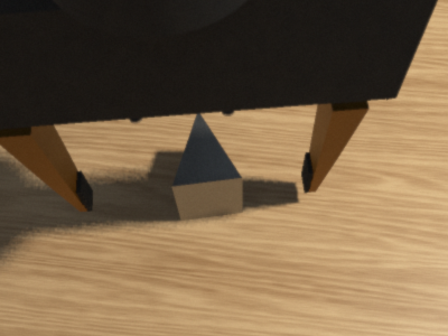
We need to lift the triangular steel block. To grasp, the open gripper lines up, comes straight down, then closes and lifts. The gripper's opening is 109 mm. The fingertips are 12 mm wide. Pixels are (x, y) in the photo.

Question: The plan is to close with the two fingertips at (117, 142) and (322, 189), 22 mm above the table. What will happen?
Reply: It's held firmly, and lifts cleanly.
